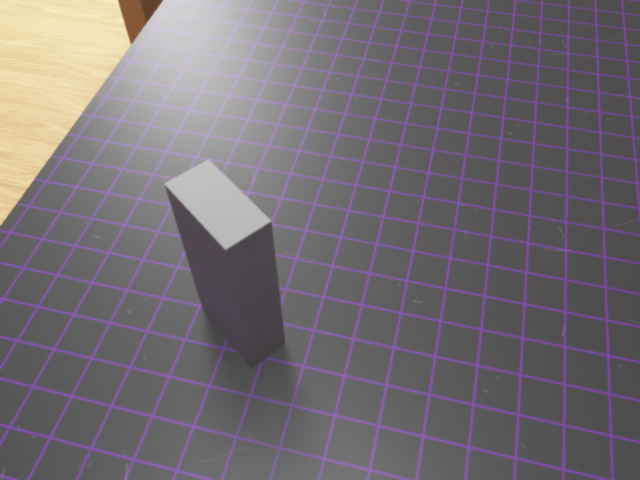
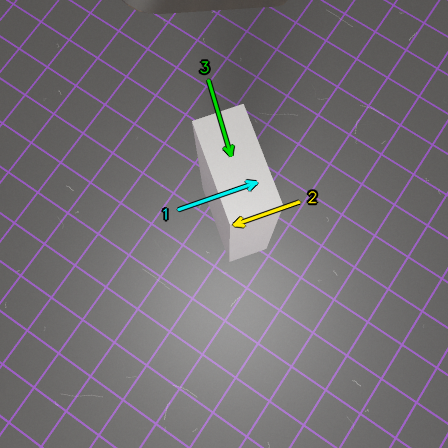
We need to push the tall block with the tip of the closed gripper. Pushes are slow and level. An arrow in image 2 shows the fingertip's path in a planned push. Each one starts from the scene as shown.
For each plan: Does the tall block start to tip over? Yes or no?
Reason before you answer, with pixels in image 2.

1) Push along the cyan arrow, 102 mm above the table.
Center of mass: (235, 195)
Path: (178, 209) to (255, 182)
The push is 102 mm up, and the edge of the base is 14 mm past the center of mass.
Tipping takes table friction over about 0.1, and most tables have more.
Answer: Yes

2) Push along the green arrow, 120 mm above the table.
Center of mass: (235, 195)
Path: (208, 80) to (230, 154)
The push is 120 mm up, and the edge of the base is 28 mm past the center of mass.
Tipping takes table friction over about 0.2, and most tables have more.
Answer: Yes
